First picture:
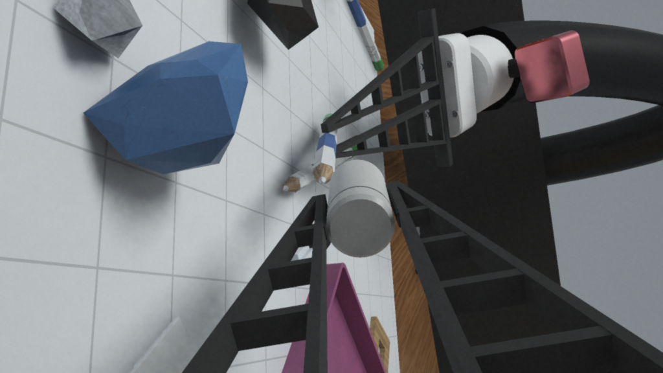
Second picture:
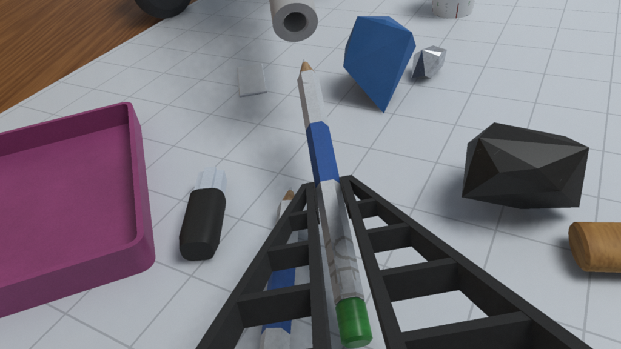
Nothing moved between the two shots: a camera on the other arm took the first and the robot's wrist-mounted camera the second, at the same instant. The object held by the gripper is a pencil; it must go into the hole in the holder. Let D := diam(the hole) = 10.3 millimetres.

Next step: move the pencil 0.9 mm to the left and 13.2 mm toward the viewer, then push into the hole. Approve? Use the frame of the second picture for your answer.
Yes. It's already straight, so go ahead.
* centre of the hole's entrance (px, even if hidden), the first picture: (357, 186)
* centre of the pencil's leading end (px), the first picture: (322, 182)
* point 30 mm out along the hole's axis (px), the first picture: (355, 164)
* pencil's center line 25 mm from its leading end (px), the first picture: (324, 164)
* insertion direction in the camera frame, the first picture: [-0.02, 0.31, -0.95]
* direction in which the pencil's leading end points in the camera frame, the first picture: [-0.02, 0.31, -0.95]
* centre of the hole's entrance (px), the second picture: (295, 23)
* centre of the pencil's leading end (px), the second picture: (304, 59)
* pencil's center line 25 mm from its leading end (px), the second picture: (311, 98)
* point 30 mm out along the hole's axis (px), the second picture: (303, 68)
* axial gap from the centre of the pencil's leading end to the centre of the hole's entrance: 9.2 mm
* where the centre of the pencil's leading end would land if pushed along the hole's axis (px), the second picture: (301, 46)
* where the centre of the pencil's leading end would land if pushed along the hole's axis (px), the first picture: (321, 190)
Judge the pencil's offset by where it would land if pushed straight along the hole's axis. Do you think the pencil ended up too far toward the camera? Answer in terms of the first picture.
No
